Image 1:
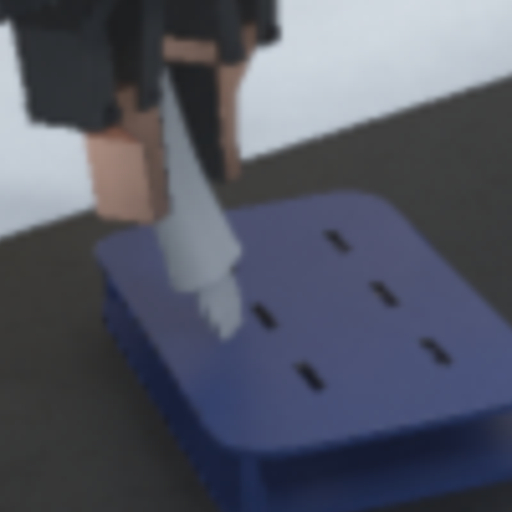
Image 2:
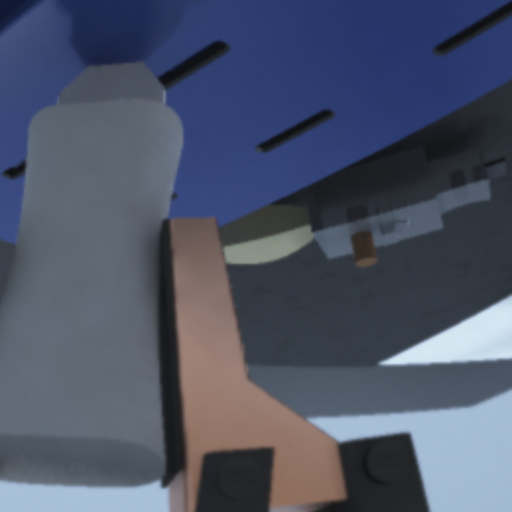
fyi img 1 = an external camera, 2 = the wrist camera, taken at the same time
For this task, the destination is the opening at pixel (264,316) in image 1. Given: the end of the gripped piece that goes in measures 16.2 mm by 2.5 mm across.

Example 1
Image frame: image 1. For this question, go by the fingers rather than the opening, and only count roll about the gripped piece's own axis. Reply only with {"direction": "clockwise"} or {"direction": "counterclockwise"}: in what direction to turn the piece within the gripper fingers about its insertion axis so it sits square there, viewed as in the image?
{"direction": "clockwise"}
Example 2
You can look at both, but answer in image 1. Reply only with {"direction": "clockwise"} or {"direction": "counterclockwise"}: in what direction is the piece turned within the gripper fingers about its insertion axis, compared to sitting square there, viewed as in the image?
{"direction": "counterclockwise"}
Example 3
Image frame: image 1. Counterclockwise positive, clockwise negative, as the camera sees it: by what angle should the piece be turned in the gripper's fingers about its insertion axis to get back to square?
-11°
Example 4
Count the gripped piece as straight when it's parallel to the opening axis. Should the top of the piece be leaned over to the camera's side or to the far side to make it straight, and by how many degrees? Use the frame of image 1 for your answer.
To the camera's side, 3 degrees.
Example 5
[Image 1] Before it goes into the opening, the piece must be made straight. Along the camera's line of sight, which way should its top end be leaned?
Toward the camera
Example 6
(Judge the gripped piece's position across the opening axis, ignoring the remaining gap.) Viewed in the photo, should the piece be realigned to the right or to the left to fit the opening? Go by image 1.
Right
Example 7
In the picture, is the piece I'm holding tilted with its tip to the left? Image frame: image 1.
No
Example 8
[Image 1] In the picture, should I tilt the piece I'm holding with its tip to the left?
Yes
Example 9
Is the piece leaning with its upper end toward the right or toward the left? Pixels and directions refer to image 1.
Its upper end is leaning toward the left.
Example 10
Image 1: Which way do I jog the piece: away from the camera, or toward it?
away
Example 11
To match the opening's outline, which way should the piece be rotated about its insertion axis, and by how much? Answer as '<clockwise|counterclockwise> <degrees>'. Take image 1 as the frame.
counterclockwise 37
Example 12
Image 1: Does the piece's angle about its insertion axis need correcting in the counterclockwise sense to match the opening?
Yes.
